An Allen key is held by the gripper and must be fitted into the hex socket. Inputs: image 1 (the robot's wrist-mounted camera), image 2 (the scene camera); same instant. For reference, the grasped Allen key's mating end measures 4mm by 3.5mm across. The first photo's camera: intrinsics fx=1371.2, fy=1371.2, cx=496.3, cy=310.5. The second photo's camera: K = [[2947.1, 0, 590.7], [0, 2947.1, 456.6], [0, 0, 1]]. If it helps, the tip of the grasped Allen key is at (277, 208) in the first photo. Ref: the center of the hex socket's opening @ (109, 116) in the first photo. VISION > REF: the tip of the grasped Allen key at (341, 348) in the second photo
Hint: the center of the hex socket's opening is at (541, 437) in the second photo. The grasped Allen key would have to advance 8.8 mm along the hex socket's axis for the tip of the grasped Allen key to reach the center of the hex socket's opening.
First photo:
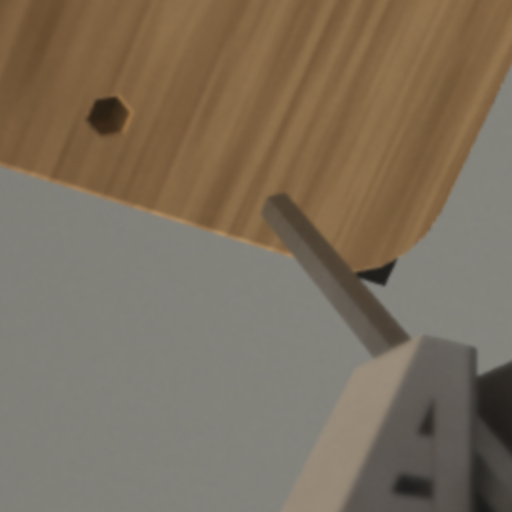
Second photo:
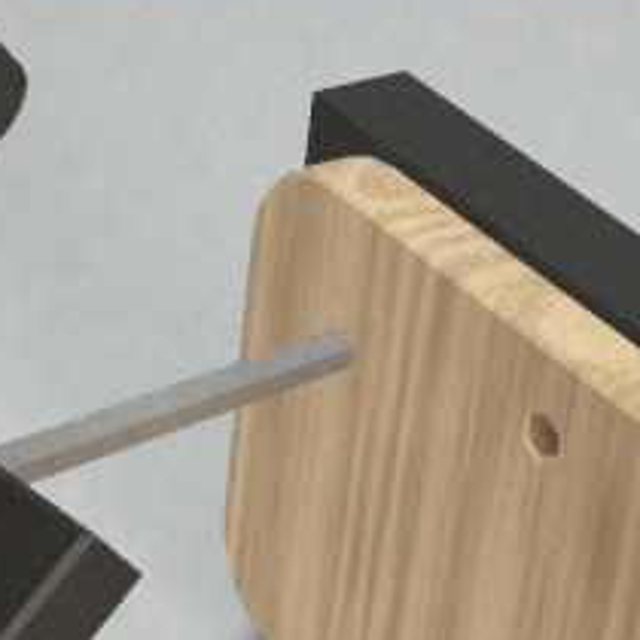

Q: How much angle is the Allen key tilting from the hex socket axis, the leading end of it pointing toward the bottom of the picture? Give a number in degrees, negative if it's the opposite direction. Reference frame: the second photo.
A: -3
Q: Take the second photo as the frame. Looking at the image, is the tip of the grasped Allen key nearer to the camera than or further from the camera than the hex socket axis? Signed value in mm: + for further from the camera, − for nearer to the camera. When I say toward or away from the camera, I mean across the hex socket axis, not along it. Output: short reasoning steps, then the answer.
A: The second photo: leading end at (341, 348), hex socket at (541, 437)
The first photo: leading end at (277, 208), hex socket at (109, 116)
Let g be the gap along the axis, d the offset away from the second photo's camera, and s the offset downward in the second photo
s ≈ -12.7 mm
In the second photo it looks 14.1 mm out along the axis: 0.81 g + 0.59 d + 0.02 s = 14.1
In the first photo it looks 5.7 mm across the axis (right is positive): 0.91 d + 0.42 s = 5.7
Solving: g = 8.9 mm, d = 12.1 mm
Final answer: 12.1
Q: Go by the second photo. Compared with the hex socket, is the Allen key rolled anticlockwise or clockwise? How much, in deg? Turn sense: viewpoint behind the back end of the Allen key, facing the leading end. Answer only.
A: anticlockwise, 3°
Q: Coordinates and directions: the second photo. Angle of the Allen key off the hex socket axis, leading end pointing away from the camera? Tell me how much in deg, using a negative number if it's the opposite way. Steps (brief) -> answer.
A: If it were straight, the Allen key would be seen about 57° from end-on
It's seen about 51° from end-on
Its back end leans 57 - 51 = 6° nearer to the camera, so its leading end points further from the camera
Final answer: 6
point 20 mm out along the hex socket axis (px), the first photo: (173, 180)
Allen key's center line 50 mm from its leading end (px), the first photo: (460, 430)
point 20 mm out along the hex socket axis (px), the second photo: (356, 499)
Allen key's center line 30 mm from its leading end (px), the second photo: (70, 444)
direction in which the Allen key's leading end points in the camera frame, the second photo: [0.68, -0.29, 0.68]
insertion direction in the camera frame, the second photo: [0.75, -0.26, 0.60]
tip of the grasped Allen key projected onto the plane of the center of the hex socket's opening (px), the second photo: (420, 324)
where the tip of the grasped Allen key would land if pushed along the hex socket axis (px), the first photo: (247, 181)
